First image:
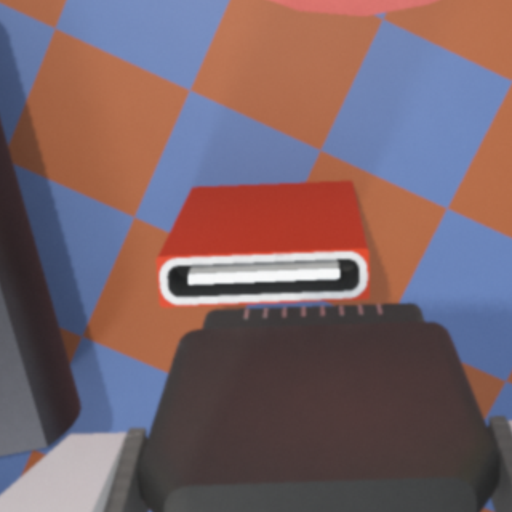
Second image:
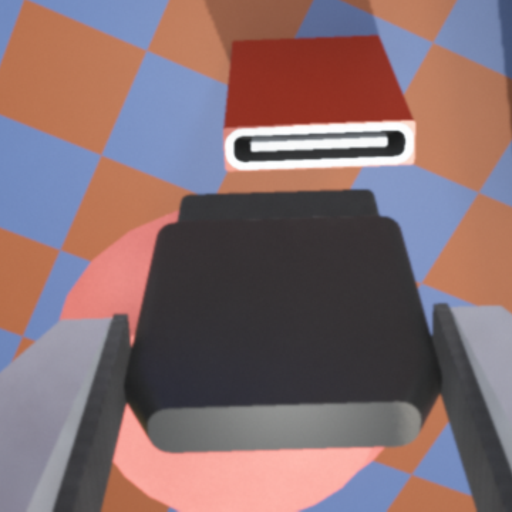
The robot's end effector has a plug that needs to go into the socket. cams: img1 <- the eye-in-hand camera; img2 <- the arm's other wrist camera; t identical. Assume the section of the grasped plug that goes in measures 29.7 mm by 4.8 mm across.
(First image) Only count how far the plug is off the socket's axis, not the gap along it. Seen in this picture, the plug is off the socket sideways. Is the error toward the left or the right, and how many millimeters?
Toward the right, 7.6 mm
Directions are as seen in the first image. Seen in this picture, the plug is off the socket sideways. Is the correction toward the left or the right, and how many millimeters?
Toward the left, 7.6 mm
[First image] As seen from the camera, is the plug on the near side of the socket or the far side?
near
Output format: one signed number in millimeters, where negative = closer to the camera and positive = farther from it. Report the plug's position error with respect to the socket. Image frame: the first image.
-0.8
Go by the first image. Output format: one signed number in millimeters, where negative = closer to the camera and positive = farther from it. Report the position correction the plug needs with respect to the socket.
0.8
